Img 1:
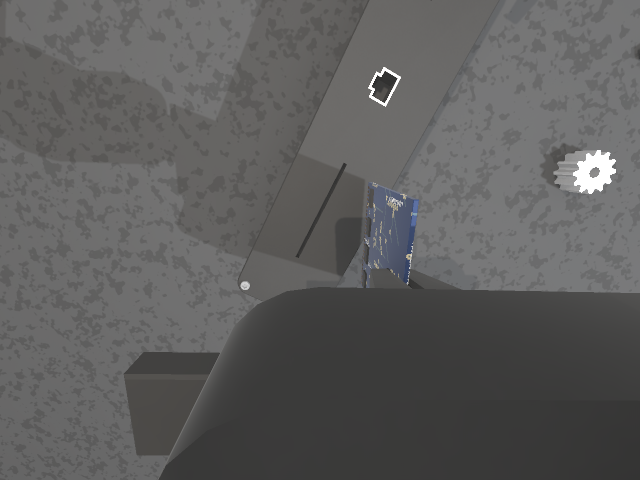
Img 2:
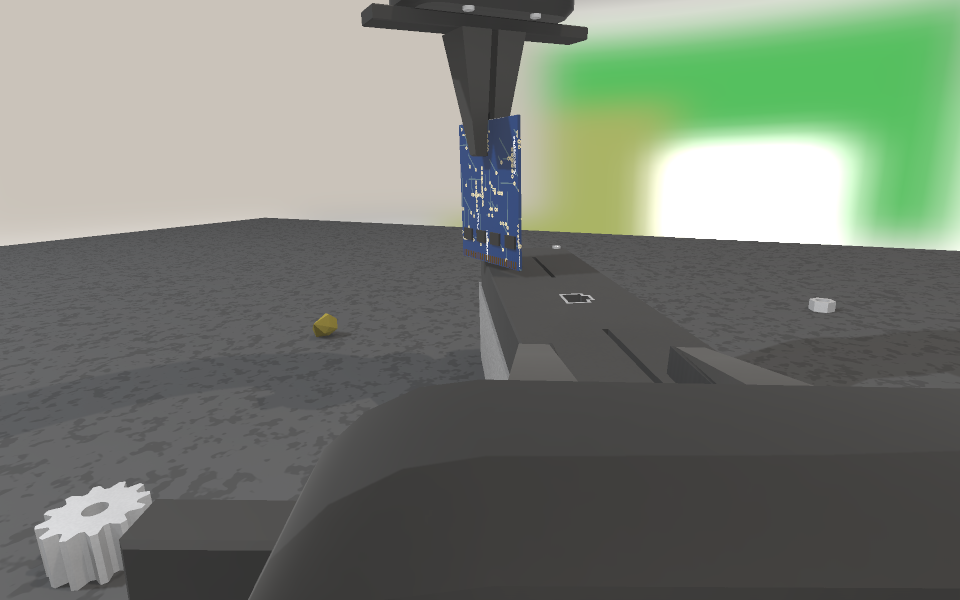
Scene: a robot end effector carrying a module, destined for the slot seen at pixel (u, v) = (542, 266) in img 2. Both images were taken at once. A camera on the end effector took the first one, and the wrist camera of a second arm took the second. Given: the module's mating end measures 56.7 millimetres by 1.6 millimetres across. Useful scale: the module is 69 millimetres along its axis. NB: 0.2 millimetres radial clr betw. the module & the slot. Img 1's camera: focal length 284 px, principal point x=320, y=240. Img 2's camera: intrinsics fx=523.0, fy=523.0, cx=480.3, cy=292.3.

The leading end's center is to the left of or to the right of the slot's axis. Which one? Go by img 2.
left
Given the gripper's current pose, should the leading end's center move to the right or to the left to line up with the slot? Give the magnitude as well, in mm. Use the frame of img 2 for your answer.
right, 27.0 mm
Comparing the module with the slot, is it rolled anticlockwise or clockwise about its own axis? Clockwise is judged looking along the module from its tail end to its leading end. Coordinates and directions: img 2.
anticlockwise
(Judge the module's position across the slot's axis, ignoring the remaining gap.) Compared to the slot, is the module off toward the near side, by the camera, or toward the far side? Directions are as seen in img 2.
Toward the near side, 4.0 mm.
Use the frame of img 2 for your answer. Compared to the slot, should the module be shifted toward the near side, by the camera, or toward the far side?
Toward the far side, 4.0 mm.
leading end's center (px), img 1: x=365, y=235
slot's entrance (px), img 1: x=320, y=212
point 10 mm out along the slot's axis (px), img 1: x=320, y=215
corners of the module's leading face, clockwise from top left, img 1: x=368, y=183, x=371, y=183, x=363, y=282, x=360, y=282
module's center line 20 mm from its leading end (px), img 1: x=372, y=246
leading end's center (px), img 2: x=490, y=262
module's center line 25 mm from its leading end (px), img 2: x=488, y=213
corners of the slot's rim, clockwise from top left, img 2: x=531, y=257, x=535, y=257, x=555, y=277, x=551, y=277
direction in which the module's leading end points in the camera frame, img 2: [0.03, 0.97, 0.24]
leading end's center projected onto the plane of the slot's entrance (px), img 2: x=490, y=268
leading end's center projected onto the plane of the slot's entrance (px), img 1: x=364, y=234
